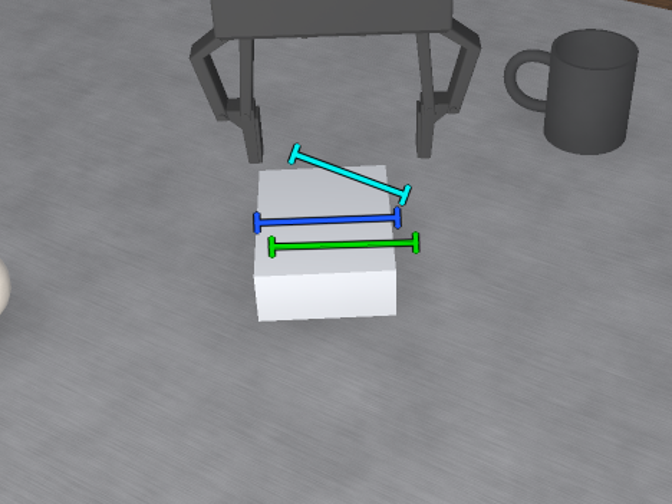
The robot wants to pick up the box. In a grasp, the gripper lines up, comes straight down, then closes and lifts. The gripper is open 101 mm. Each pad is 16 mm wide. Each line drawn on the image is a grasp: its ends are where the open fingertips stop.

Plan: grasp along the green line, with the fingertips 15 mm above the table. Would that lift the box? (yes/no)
no
